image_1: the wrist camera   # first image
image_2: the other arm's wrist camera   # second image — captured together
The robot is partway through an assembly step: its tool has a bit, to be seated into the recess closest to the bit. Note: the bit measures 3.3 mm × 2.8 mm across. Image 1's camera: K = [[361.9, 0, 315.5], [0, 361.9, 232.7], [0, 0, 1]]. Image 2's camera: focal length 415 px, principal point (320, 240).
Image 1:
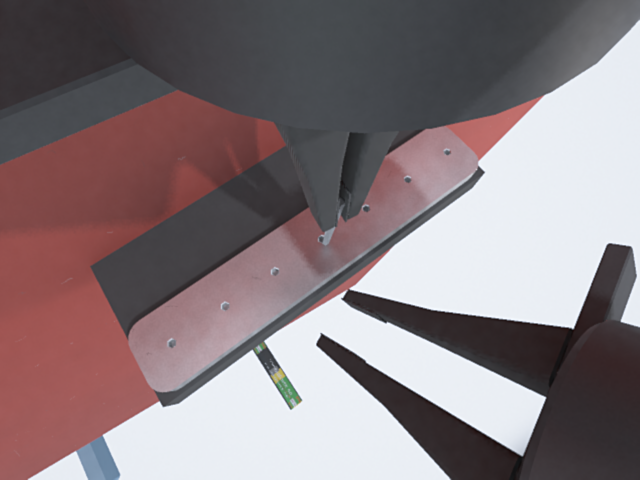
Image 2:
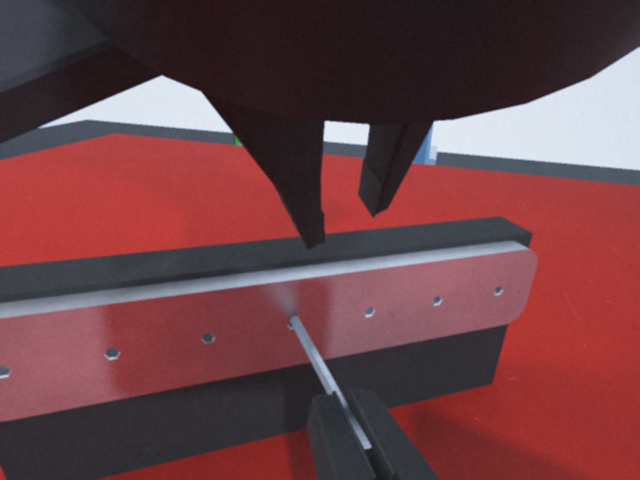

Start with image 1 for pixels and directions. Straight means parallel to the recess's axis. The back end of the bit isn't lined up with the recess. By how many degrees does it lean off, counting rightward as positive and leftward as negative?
+5°
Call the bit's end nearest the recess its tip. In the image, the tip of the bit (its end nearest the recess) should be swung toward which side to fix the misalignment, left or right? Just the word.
right
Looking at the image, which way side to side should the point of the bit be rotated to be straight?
Right
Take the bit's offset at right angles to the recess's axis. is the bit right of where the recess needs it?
yes
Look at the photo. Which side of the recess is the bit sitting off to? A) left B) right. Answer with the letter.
B
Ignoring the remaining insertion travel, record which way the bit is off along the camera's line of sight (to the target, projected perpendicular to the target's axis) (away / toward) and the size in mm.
Toward, 2.0 mm
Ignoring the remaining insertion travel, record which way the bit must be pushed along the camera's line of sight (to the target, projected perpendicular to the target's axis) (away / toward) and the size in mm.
Away, 2.0 mm
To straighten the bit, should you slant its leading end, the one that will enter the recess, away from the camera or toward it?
toward
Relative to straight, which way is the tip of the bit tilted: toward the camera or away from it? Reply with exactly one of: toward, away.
away
